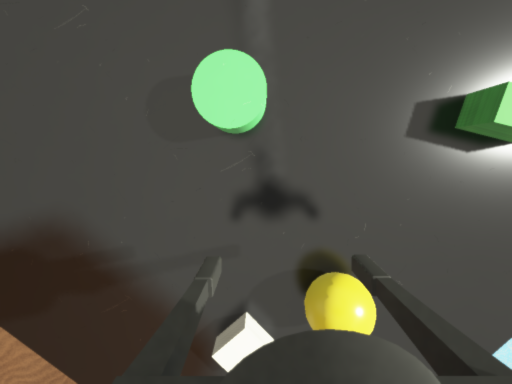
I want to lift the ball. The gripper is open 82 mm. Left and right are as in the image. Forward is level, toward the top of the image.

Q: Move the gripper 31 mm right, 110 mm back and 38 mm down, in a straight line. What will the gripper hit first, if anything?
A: The ball

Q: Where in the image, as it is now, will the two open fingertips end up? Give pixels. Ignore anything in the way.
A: [267, 369] and [365, 369]

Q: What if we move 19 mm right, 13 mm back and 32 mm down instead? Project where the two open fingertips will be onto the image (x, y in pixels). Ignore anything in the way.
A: [252, 262] and [360, 261]

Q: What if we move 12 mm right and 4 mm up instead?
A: [240, 267] and [374, 266]

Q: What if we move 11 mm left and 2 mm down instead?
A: [205, 262] and [333, 261]
